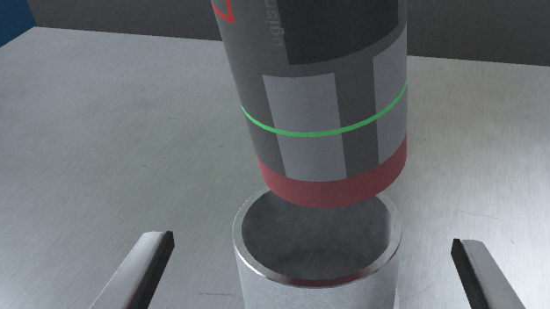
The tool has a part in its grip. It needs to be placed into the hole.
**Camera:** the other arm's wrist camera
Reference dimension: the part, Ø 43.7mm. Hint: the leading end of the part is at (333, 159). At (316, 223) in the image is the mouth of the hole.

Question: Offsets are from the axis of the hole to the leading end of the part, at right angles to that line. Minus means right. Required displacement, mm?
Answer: 5.5 mm
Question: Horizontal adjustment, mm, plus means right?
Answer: -5.5 mm
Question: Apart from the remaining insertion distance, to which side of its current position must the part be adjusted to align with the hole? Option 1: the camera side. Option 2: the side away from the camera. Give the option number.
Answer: 2
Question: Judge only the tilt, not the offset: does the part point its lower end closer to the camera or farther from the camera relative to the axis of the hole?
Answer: farther
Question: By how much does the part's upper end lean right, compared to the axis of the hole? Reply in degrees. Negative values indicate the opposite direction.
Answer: -6
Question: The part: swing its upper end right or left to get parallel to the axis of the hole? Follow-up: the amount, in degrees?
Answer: right, 6°
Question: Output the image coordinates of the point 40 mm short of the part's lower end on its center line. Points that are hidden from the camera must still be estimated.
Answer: (314, 35)
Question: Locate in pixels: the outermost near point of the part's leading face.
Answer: (335, 207)
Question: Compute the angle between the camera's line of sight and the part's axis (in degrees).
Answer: 49°
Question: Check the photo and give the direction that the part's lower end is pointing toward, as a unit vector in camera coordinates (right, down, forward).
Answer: [0.15, 0.64, 0.75]
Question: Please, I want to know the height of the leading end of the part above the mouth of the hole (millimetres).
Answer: 26.8 mm
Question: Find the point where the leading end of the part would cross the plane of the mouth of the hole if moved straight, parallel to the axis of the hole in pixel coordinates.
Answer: (333, 225)
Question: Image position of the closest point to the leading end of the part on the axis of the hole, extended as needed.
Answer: (314, 157)
